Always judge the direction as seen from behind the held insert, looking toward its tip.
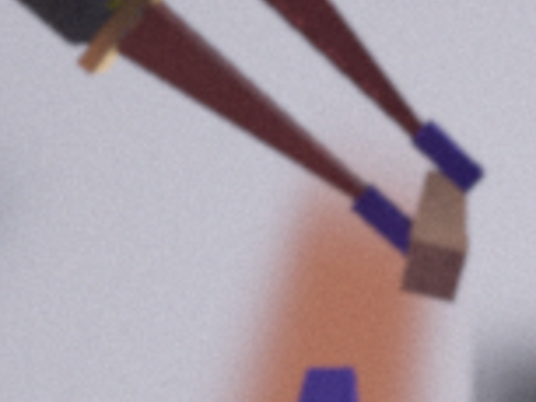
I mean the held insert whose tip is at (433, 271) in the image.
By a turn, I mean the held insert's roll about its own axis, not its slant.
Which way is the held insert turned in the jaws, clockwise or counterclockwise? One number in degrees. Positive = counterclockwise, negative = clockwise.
-28
